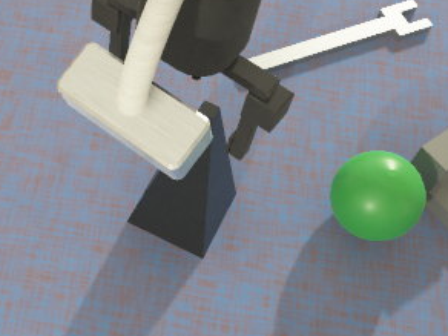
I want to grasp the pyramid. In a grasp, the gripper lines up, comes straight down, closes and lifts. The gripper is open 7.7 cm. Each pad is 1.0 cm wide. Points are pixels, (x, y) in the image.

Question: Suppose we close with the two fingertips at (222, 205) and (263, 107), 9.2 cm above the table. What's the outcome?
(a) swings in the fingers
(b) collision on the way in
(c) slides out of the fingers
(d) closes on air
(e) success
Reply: d
